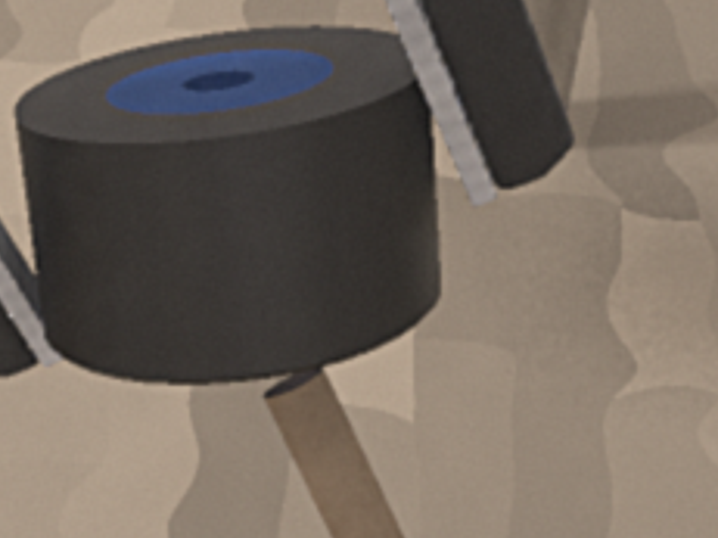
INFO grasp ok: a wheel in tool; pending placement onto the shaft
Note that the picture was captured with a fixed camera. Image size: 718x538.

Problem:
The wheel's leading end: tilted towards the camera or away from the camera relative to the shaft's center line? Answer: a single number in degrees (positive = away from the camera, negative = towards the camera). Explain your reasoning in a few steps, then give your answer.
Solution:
If it were straight, the wheel would be seen about 79° from end-on
It's seen about 70° from end-on
Its back end leans 79 - 70 = 9° towards the camera, so its leading end points away from the camera
Answer: +9
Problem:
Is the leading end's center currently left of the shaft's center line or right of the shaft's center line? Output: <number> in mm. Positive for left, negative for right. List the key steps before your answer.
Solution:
Leading end at x=240, y=313, shaft at x=293, y=382
Gap along the axis ≈ 7.5 mm
Pushed straight on, it lands at x=275, y=386
Its miss has a component of 18.2 px left
Scale that way ≈ 11.3 px/mm
Offset = 18.2 / 11.3 = 1.6 mm
Answer: +1.6
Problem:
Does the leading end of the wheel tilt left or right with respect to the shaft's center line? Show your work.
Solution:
Leading end at x=240, y=313
20 mm back along its center line: x=219, y=93
If it were straight, that would be at x=142, y=112
The difference has a component of 77.0 px right
At about 11.78 px/mm, that's 77.0 / 11.78 = 6.5 mm
Its back end leans asin(6.5 / 20) = 19° that way, so its leading end points left
Answer: left
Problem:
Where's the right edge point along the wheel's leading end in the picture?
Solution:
x=437, y=282
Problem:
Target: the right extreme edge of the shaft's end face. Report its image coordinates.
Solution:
x=323, y=367
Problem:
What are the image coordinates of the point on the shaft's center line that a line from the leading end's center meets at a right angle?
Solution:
x=257, y=308
